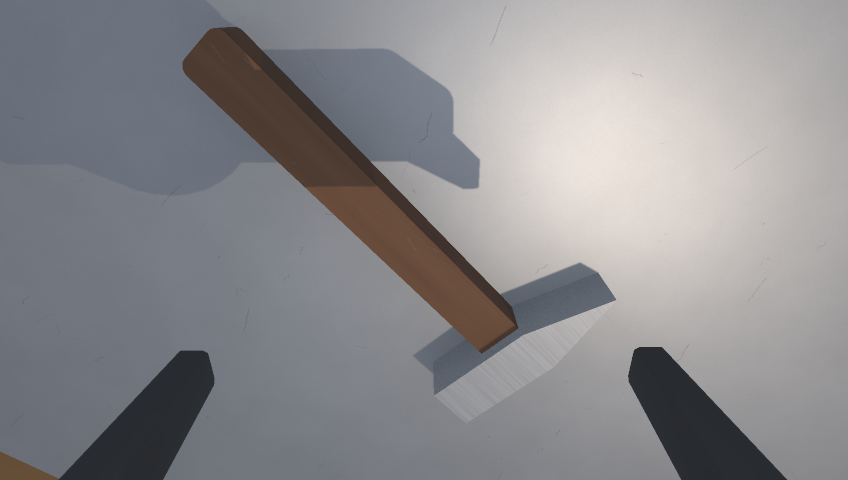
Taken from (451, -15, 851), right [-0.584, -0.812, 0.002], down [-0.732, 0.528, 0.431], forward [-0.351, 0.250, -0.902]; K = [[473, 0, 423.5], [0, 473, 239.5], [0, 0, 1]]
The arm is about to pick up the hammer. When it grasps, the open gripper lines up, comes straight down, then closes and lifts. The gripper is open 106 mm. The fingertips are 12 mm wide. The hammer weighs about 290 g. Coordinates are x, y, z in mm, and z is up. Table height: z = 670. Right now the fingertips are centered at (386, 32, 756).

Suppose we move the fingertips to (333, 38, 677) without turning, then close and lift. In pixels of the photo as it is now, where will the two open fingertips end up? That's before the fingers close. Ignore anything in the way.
(360, 330) and (598, 328)

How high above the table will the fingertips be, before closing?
7 mm

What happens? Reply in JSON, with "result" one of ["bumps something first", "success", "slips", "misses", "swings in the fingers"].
{"result": "success"}

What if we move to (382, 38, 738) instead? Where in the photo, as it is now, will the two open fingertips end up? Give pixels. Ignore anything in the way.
(233, 341) and (592, 338)

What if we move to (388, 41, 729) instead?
(222, 316) and (566, 313)
